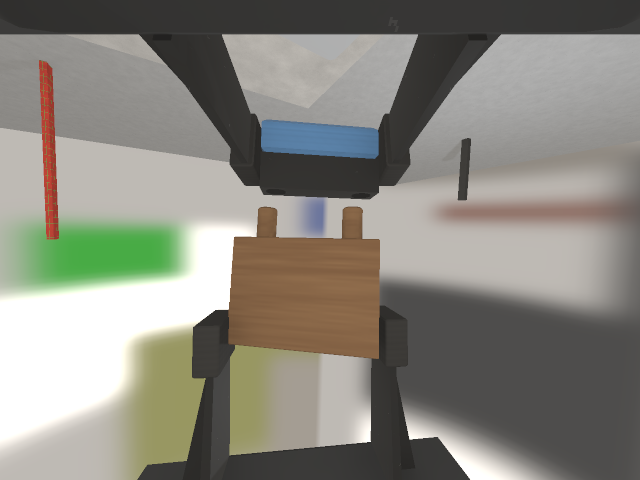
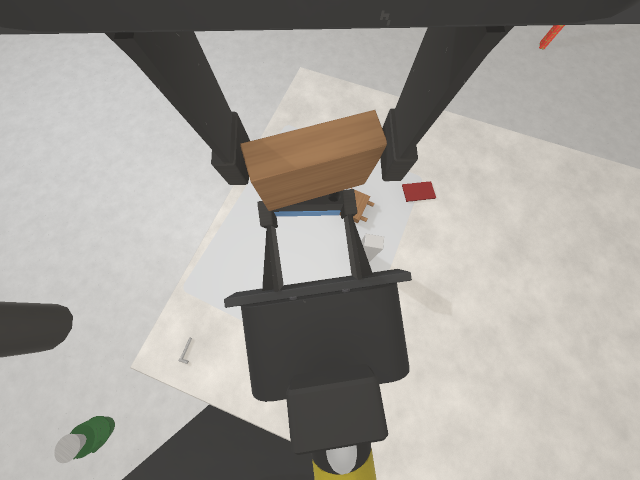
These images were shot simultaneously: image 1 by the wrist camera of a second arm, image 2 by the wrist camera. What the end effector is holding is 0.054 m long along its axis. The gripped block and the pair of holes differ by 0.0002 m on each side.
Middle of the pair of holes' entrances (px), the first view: (319, 193)
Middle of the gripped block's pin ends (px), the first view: (309, 208)
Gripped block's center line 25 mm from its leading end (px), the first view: (306, 269)
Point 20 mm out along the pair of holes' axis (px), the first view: (318, 241)
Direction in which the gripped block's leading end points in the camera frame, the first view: [0.04, -0.99, 0.10]
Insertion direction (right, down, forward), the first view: [0.02, -1.00, 0.07]
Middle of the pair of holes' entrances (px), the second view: (306, 196)
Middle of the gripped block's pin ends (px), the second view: (312, 192)
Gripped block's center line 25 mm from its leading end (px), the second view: (313, 175)
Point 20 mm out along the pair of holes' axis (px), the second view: (305, 182)
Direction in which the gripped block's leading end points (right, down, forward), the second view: [-0.05, 0.15, 0.99]
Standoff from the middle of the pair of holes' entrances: 6 mm
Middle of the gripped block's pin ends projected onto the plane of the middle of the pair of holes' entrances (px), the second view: (313, 196)
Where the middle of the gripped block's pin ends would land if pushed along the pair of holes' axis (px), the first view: (309, 193)
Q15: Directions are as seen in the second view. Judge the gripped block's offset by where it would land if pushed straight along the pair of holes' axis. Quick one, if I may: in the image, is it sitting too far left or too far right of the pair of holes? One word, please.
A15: right
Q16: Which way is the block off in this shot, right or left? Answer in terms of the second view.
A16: It's off to the right.
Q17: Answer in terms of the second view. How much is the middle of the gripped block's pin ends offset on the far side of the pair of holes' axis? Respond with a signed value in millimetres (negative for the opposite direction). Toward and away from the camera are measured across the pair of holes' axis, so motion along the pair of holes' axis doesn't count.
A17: 0
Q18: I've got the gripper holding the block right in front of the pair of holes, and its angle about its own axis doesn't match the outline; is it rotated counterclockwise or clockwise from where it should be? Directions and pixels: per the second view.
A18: It's rotated 15.7° counterclockwise from where it should be.
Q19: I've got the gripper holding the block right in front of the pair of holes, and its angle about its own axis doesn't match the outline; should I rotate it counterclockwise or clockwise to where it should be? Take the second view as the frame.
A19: Rotate it 15.7° clockwise.
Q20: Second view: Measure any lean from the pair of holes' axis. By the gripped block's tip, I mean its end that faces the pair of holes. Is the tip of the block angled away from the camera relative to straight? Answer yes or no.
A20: yes
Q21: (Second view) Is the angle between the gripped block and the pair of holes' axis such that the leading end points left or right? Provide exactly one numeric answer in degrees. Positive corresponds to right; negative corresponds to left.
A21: -1.2
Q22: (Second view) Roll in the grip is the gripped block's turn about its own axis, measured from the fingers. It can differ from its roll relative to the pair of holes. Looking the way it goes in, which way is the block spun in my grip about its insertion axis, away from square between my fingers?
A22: Counterclockwise
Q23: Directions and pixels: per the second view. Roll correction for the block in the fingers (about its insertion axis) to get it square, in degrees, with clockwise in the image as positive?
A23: 15.6°
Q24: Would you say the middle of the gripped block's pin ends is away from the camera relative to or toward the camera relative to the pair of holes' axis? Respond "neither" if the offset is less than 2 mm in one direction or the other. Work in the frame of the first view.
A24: neither
